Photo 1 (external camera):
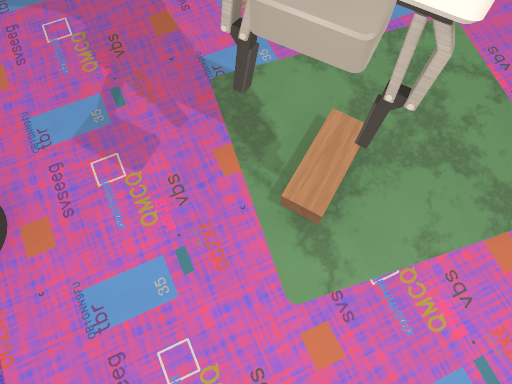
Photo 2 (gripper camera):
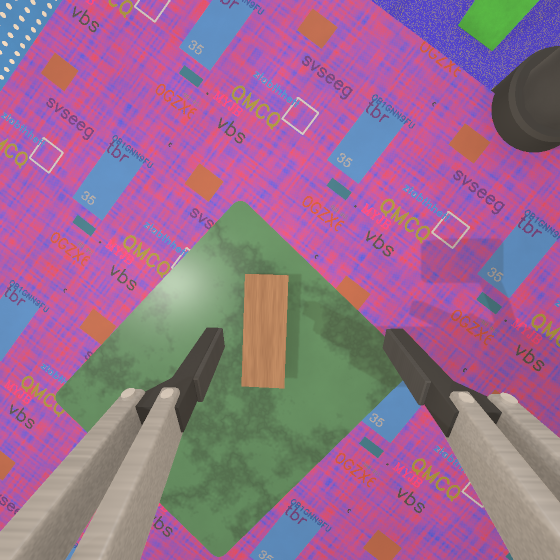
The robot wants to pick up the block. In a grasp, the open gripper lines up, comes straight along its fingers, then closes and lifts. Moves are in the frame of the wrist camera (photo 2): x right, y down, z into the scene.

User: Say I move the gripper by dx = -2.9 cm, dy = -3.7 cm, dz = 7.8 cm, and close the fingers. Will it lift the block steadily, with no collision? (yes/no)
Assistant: no
